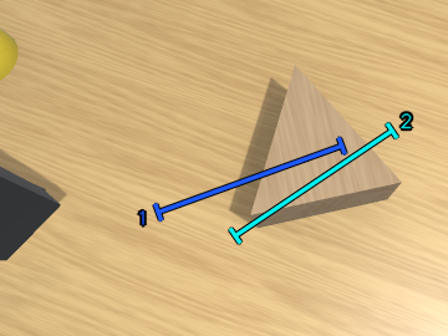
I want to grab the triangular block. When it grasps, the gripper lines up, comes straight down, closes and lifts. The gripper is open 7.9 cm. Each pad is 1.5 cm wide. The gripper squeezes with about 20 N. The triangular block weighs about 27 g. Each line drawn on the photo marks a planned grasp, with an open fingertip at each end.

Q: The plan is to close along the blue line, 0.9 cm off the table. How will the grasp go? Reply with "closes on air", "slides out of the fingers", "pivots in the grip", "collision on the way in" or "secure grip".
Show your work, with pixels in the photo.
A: Open fingertips: (158, 212) and (341, 145)
Way in: a finger hits the triangular block at (340, 114).
Answer: collision on the way in
